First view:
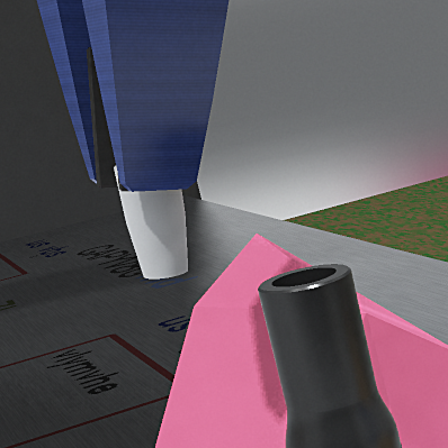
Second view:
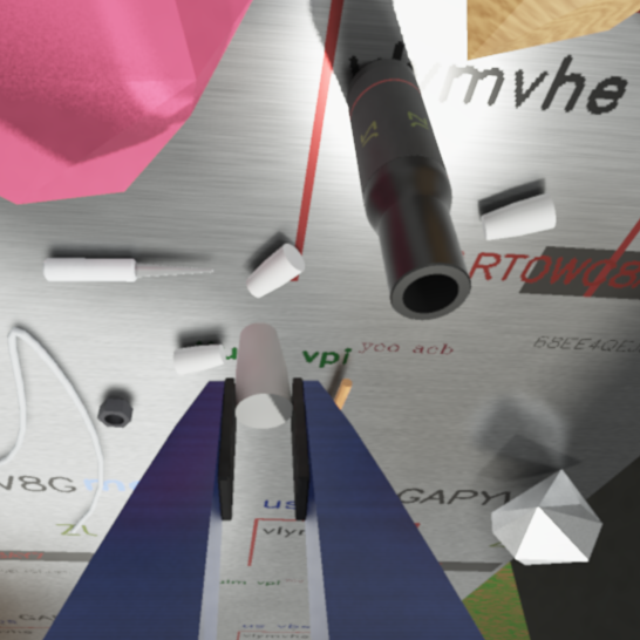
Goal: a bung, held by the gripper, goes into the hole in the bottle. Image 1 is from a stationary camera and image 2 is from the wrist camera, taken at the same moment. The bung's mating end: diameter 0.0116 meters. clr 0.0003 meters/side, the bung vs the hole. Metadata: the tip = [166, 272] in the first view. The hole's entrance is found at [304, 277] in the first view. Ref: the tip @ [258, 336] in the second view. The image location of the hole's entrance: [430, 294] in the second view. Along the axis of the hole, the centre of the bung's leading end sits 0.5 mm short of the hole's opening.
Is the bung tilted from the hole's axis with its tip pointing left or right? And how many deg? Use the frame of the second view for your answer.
Left, 4°

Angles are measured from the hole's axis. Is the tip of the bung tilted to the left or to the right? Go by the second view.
The tip is tilted to the left.

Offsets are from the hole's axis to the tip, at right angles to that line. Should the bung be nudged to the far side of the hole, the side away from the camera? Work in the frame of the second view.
No

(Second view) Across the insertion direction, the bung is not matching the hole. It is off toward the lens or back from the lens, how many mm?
Back from the lens, 6 mm.

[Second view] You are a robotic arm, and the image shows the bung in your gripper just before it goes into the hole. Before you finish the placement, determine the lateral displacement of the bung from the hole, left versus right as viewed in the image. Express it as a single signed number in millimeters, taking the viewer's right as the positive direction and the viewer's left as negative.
-39 mm

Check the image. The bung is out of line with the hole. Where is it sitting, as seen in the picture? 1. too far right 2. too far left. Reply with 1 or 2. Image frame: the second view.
2

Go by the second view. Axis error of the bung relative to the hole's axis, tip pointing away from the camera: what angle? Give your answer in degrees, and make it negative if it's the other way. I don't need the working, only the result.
3

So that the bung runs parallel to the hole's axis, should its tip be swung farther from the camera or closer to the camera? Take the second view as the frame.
Closer

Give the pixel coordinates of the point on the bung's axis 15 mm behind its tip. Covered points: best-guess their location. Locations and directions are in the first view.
[152, 200]

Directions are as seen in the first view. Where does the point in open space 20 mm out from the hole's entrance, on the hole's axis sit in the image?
[279, 169]

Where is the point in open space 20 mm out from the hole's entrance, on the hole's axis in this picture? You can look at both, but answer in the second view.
[448, 366]

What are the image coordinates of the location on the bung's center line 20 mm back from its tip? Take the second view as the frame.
[263, 402]

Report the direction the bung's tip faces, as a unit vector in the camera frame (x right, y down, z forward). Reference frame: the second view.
[-0.06, -0.77, 0.64]

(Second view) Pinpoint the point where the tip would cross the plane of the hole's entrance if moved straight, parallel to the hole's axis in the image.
[258, 334]

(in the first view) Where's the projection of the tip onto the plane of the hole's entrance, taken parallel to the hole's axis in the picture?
[166, 275]
